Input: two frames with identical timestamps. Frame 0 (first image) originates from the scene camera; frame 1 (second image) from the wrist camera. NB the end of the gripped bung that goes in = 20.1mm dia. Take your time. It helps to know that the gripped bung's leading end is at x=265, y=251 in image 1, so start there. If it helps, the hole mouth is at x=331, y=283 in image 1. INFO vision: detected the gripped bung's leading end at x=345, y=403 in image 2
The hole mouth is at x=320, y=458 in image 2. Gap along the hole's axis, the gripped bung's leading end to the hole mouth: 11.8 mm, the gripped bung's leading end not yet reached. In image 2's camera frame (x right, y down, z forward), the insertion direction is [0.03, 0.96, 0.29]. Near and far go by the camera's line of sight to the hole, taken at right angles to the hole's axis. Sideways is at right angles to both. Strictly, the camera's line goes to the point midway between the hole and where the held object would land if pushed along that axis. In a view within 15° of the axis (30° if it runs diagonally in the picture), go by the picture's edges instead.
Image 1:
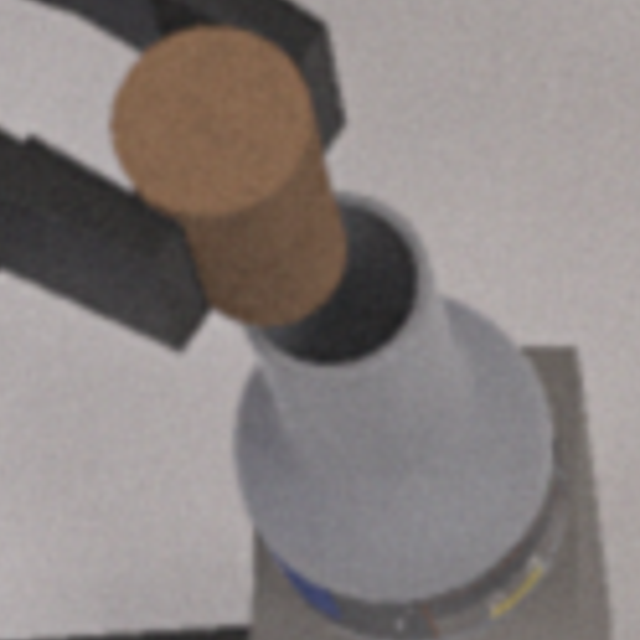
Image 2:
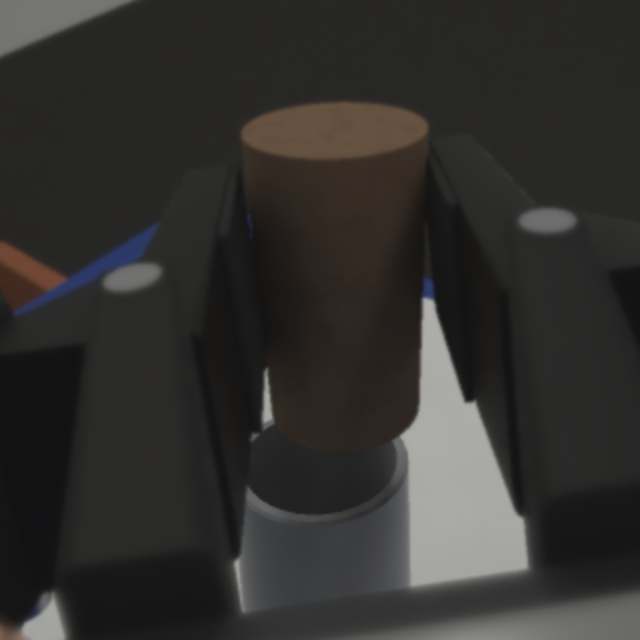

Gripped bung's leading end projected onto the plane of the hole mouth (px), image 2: x=348, y=481
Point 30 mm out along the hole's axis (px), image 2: x=309, y=256
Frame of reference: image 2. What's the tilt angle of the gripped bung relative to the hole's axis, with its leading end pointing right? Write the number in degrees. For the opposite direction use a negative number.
0.0
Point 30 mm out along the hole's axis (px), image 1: x=294, y=184
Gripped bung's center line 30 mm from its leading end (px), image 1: x=220, y=145
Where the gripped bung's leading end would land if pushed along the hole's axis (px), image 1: x=281, y=288
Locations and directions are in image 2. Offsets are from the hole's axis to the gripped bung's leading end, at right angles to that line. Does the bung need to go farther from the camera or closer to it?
Farther from the camera, by 4.9 mm.
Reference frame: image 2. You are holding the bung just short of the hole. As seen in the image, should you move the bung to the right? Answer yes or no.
No
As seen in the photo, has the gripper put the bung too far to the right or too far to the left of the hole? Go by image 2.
It has put it too far to the right.
